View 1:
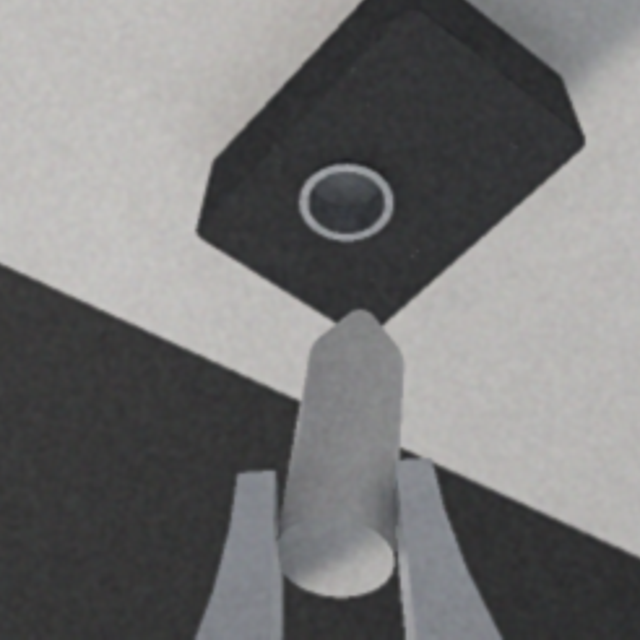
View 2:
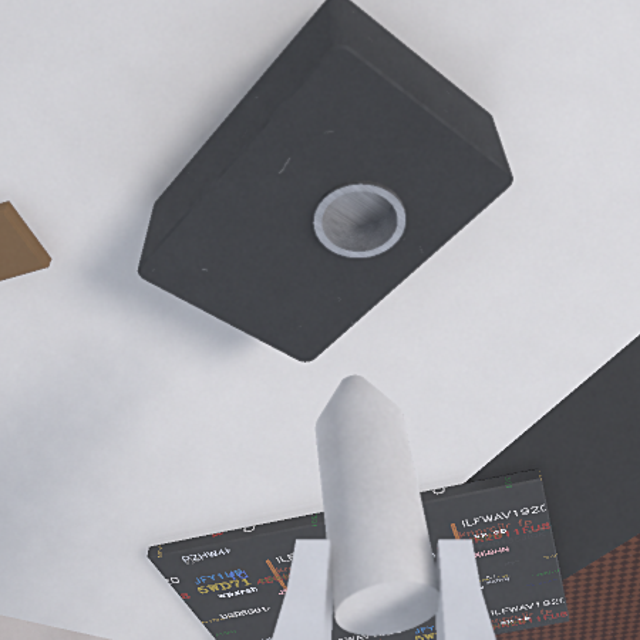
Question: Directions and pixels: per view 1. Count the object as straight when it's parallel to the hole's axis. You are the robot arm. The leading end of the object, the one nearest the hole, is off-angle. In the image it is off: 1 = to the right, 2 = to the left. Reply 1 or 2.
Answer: 1

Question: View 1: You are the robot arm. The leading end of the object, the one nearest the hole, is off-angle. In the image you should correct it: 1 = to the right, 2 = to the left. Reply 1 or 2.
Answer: 2

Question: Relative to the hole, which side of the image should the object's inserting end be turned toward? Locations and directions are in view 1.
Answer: Left

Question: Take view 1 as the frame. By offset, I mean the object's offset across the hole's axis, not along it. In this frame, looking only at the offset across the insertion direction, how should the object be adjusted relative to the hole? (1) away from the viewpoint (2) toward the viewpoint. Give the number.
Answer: 1

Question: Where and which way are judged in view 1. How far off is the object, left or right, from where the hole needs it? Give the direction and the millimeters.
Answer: 2.8 mm right

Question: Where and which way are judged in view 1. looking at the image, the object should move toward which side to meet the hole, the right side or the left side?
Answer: the left side

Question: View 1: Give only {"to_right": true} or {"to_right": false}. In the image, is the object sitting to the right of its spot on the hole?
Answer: {"to_right": true}
